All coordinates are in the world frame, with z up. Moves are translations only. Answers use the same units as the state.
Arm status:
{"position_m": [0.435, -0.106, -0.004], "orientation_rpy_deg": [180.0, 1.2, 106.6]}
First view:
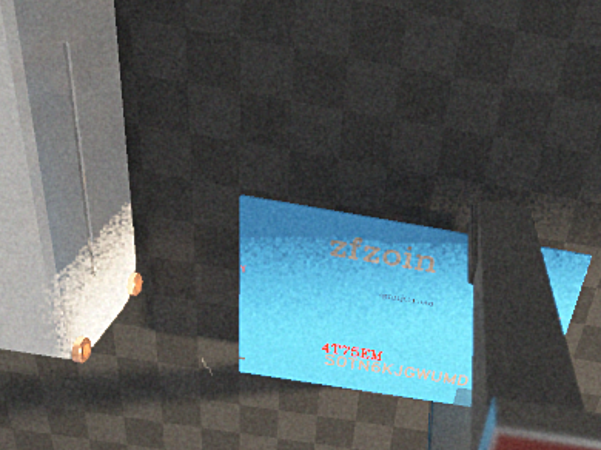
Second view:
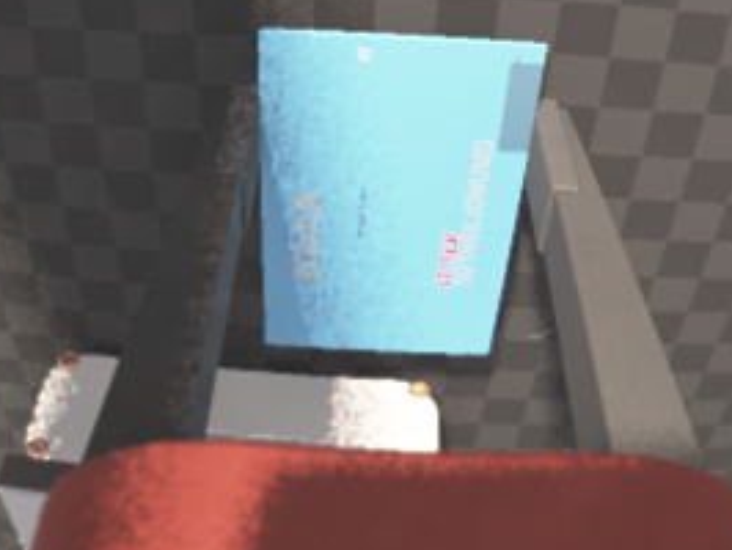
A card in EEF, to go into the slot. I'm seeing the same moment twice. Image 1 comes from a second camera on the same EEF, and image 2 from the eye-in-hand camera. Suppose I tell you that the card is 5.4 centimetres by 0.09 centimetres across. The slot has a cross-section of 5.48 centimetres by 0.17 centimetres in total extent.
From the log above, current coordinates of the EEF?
[0.435, -0.106, -0.004]
